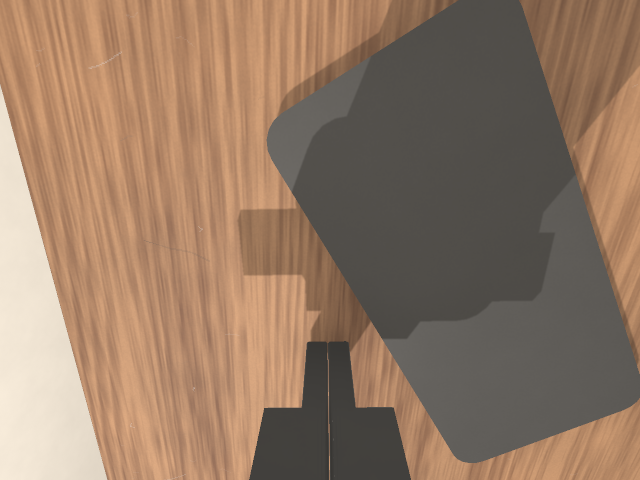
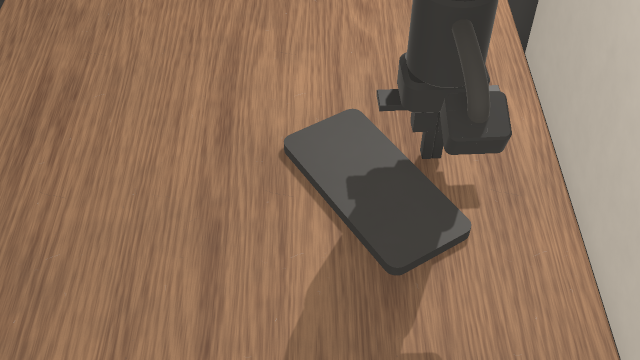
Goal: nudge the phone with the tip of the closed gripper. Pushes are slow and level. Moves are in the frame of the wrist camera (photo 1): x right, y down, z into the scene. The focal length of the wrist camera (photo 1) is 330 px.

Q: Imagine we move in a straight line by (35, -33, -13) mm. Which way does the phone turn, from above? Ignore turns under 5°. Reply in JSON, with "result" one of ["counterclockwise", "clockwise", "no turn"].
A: {"result": "clockwise"}
